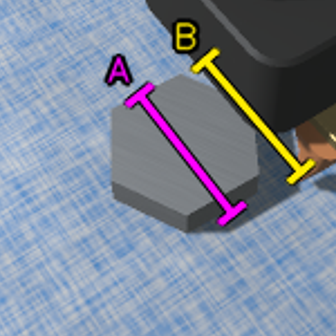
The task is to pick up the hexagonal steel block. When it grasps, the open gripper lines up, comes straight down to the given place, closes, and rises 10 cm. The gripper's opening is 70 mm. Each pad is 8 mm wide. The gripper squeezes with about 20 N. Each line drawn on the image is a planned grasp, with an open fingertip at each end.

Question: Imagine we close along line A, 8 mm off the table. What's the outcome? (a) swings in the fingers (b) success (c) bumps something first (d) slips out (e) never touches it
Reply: b
